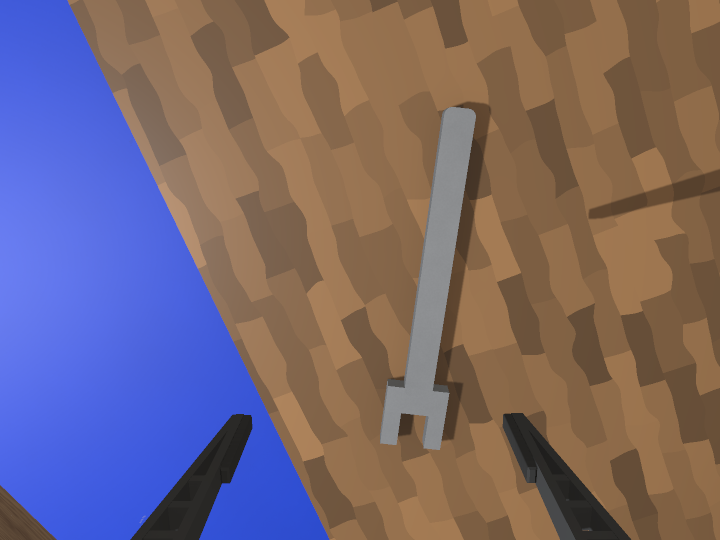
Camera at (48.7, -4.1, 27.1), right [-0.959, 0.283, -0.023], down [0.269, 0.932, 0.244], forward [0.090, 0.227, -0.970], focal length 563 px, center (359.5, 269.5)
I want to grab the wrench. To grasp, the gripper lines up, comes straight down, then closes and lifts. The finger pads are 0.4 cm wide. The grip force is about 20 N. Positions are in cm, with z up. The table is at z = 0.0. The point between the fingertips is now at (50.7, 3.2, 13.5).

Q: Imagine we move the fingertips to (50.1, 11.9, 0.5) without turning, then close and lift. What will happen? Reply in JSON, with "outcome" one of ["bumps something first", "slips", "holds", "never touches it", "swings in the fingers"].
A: {"outcome": "holds"}
